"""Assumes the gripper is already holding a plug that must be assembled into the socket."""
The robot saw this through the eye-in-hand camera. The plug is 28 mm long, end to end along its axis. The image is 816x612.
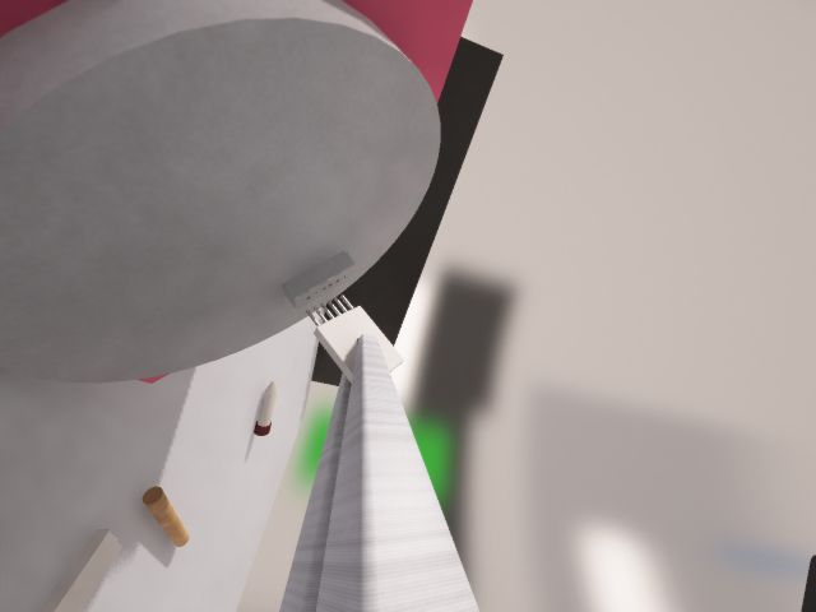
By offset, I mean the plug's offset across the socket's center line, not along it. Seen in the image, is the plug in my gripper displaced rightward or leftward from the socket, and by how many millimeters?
Leftward, 3.2 mm
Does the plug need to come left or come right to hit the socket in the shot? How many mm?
Right, 3.2 mm
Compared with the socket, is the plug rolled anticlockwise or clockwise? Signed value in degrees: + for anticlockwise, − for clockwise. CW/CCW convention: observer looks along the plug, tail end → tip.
-21
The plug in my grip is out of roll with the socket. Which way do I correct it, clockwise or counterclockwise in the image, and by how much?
Counterclockwise, by 21°.
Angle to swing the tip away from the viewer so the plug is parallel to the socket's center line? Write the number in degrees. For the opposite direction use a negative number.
-2
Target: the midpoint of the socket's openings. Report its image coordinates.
(327, 287)
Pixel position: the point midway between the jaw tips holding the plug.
(361, 343)
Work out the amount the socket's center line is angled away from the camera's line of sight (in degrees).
70 deg
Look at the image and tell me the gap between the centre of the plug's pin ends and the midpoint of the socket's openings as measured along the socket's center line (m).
0.0040 m
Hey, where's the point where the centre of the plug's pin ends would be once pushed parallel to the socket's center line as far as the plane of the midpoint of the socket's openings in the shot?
(317, 292)
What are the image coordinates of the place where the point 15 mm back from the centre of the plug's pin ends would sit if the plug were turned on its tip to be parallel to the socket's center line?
(355, 342)
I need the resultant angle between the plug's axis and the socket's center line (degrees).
2 deg
